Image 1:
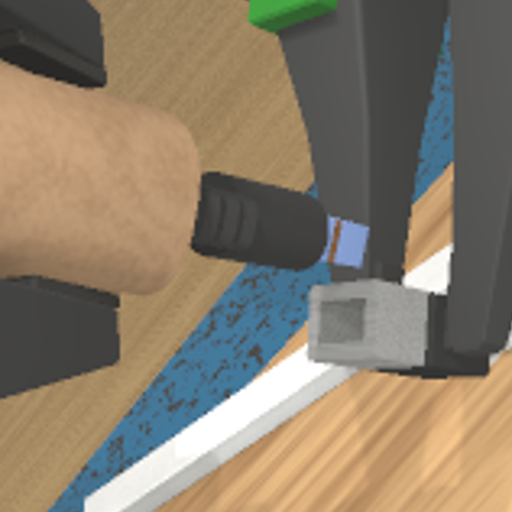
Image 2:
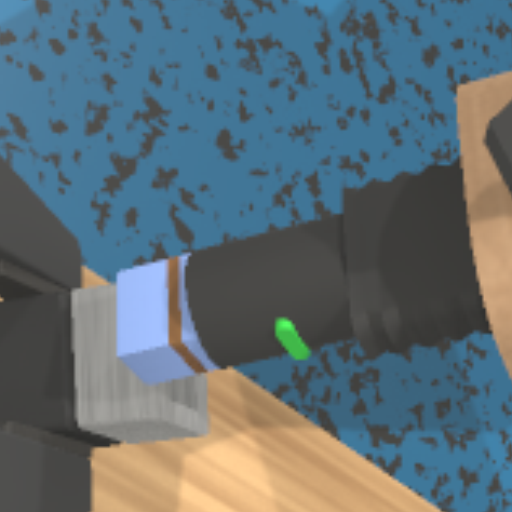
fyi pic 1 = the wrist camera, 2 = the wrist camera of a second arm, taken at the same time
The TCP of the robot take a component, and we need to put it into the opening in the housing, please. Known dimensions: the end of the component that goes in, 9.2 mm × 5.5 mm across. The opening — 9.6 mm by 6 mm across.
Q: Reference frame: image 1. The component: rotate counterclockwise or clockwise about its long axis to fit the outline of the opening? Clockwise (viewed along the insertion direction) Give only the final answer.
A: counterclockwise
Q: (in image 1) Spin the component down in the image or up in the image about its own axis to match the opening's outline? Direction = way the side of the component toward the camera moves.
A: up
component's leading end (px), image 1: (342, 240)
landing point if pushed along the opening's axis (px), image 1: (346, 241)
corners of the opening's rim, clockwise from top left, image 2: (164, 305), (193, 321), (197, 411), (168, 399)
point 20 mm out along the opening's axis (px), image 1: (217, 298)
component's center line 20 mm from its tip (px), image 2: (326, 281)
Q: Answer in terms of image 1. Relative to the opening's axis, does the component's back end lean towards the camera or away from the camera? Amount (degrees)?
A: 7.4 degrees towards
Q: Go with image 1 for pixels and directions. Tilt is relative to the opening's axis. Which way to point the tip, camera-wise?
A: Toward the camera.
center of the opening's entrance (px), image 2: (181, 359)
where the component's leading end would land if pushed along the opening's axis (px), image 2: (123, 330)
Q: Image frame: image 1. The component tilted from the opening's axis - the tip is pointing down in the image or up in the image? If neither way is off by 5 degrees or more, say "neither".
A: neither
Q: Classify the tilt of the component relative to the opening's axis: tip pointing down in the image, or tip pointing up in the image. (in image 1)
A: up
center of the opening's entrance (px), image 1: (341, 321)
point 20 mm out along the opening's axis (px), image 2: (359, 336)
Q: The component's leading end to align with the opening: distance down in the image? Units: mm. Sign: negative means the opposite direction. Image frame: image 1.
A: 10.7
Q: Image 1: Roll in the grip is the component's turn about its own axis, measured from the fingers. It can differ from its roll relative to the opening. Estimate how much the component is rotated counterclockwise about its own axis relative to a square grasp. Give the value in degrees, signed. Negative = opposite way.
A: -20.4
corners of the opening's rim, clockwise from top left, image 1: (320, 301), (365, 297), (363, 341), (317, 344)
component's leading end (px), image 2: (130, 329)
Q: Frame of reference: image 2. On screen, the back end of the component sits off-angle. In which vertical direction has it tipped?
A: Up
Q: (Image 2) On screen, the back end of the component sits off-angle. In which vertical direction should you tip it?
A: Down
